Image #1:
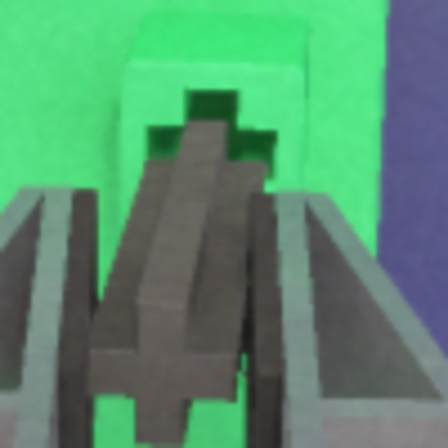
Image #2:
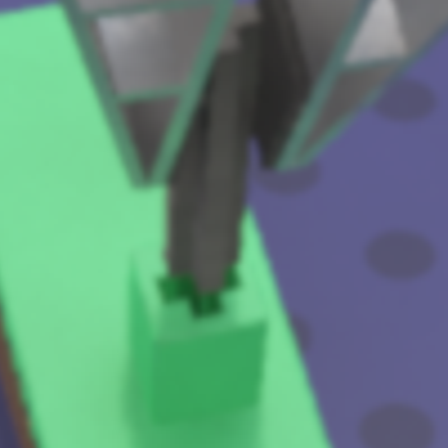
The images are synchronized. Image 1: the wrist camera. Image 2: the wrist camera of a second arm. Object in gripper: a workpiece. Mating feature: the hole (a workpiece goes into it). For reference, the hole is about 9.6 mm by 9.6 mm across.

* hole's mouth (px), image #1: (210, 153)
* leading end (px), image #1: (205, 178)
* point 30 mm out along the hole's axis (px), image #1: (180, 277)
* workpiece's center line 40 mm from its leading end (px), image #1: (162, 365)
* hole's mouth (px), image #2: (199, 282)
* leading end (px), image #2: (201, 261)
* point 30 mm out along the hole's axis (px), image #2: (208, 119)
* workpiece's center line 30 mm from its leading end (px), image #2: (212, 92)
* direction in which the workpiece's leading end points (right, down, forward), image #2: [-0.08, 0.57, 0.82]
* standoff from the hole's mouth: 5 mm
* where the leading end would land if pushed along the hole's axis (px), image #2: (200, 286)
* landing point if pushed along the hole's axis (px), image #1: (210, 160)
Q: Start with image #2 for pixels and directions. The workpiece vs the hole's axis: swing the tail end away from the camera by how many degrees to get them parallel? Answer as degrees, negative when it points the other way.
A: -0.2
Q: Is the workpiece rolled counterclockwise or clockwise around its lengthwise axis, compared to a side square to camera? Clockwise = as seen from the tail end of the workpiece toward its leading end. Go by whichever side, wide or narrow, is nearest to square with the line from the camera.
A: counterclockwise
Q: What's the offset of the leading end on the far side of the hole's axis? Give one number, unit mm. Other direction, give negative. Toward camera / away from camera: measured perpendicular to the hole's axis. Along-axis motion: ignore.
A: -1
